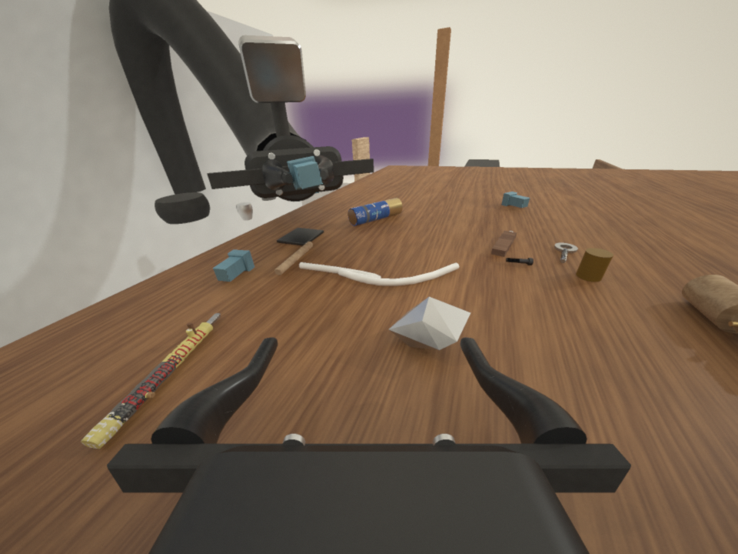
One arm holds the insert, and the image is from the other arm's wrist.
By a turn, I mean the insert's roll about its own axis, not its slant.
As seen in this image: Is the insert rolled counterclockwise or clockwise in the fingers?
counterclockwise
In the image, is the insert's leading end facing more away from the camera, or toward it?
toward
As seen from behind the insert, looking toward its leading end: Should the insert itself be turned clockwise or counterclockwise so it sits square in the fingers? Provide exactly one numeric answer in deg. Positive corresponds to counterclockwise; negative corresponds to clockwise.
7
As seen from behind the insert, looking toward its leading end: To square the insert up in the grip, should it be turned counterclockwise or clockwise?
counterclockwise
